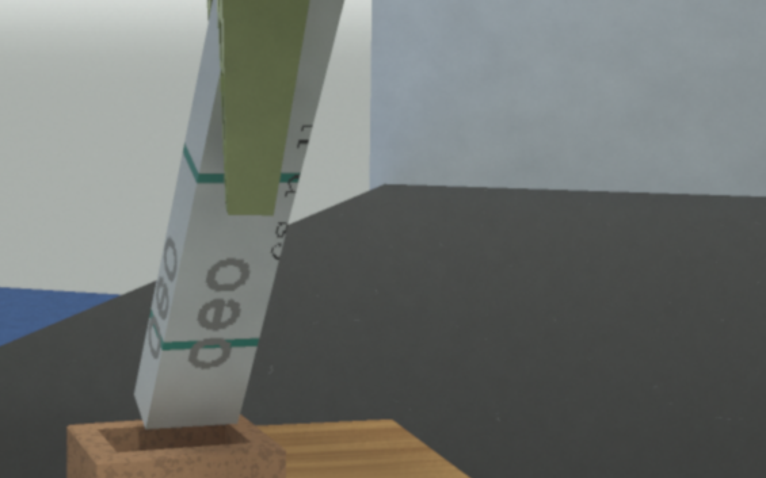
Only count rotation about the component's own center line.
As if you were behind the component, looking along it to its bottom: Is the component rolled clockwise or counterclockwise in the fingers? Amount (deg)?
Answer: 15 deg counterclockwise

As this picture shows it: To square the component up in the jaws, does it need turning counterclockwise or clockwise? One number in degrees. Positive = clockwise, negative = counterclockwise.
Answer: 15

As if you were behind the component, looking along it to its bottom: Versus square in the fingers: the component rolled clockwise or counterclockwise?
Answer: Counterclockwise
